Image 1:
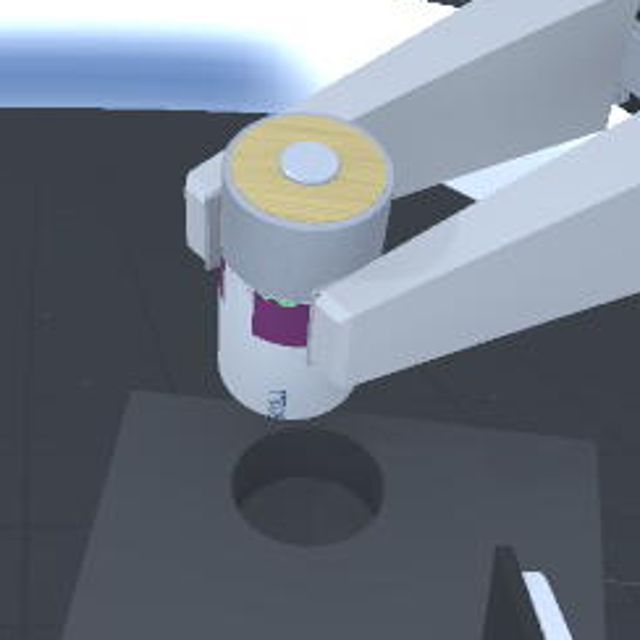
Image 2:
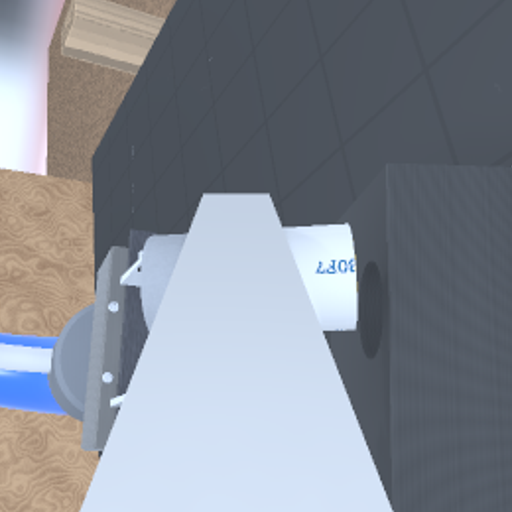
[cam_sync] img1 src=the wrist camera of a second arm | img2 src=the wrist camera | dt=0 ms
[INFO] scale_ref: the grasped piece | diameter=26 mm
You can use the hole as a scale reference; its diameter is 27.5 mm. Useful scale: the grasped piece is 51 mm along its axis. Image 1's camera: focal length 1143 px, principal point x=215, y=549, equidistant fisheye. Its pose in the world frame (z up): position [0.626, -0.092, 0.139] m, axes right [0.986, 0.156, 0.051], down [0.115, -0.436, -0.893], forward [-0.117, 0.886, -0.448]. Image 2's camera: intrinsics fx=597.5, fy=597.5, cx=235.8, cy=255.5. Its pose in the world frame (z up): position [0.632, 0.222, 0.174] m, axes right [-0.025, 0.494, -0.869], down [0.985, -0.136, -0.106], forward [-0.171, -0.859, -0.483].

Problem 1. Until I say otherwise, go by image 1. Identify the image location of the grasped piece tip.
x=288, y=361
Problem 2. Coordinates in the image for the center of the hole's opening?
x=307, y=484
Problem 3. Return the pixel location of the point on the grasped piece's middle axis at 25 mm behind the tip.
x=298, y=273
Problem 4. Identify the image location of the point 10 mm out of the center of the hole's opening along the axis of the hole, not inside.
x=310, y=447
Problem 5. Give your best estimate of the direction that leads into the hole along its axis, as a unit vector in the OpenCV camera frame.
[0.03, 0.58, 0.81]
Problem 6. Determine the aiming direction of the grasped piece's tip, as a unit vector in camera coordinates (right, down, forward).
[-0.01, 0.45, 0.89]
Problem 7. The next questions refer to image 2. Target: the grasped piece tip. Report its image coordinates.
x=352, y=276
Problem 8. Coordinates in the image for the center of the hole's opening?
x=370, y=309
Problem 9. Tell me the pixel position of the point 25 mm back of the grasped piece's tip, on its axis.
x=251, y=281
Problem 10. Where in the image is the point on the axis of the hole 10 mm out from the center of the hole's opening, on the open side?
x=334, y=308
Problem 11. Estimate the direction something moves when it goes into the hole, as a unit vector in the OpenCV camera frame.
[1.00, 0.03, 0.02]
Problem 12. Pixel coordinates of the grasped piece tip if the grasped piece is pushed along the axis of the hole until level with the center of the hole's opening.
x=390, y=277
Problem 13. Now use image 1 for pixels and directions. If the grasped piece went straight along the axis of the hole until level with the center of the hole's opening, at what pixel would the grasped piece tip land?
x=287, y=396
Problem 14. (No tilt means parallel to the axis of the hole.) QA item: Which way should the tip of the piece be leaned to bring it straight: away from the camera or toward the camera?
The tip should be leaned 9° toward the camera.
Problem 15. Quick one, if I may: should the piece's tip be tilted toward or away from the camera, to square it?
Toward
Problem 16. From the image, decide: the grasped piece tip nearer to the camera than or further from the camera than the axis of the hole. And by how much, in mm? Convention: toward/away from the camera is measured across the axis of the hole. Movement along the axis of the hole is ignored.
Further, 21 mm
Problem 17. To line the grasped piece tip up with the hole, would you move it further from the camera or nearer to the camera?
Nearer
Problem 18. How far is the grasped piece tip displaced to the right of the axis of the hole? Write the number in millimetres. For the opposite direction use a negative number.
-4
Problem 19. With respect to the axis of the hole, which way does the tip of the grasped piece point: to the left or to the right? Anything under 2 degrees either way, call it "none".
Left
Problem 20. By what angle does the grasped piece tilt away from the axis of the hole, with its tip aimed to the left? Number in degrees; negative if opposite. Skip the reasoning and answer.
3
